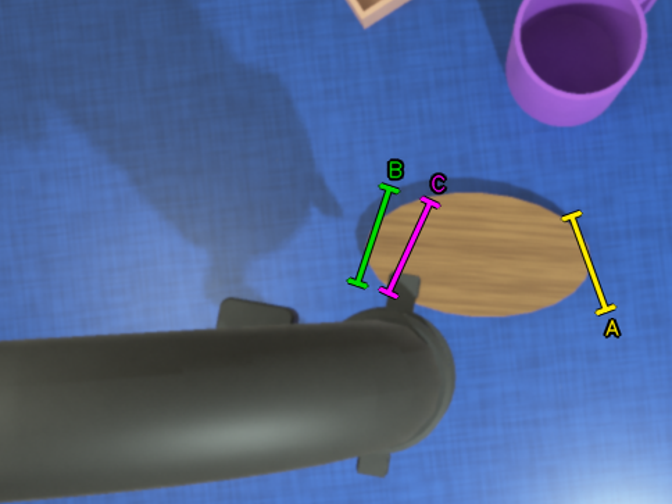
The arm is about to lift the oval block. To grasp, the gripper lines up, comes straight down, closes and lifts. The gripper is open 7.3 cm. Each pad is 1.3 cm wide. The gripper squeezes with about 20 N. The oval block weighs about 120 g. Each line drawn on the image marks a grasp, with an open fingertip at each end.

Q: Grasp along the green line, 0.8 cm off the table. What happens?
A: It slips out as the fingers close.
